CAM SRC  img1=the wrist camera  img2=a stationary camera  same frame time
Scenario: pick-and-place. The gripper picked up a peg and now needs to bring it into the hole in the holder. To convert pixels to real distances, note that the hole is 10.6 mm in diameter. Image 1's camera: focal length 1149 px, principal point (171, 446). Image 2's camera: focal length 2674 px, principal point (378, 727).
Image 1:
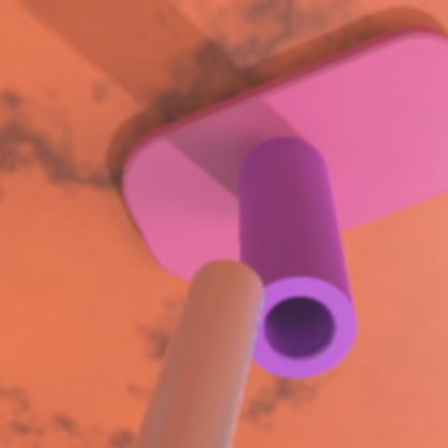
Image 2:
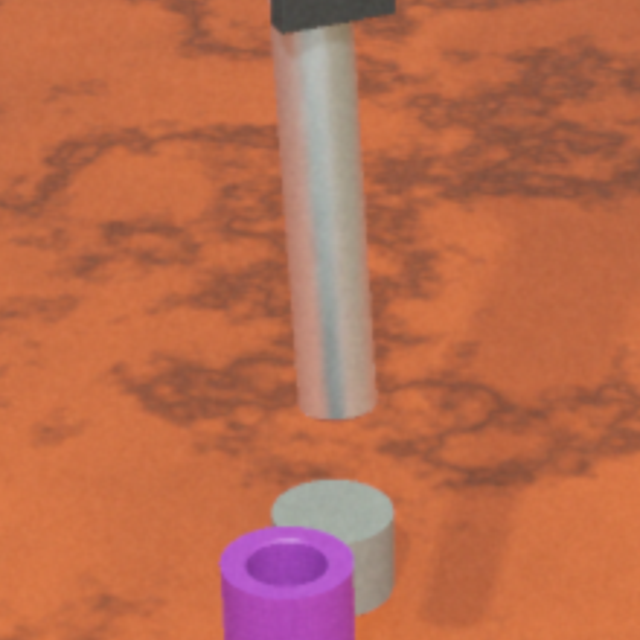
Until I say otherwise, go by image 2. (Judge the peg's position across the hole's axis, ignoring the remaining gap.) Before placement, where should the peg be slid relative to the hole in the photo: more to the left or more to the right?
It should be slid more to the left.
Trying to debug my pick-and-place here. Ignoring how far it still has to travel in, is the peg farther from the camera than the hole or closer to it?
Farther
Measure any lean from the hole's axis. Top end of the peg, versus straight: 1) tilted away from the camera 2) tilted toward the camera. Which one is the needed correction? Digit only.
2
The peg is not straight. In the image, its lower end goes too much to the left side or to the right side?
right
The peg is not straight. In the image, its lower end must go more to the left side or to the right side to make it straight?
left
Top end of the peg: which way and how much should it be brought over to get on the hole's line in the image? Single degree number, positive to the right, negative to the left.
3°
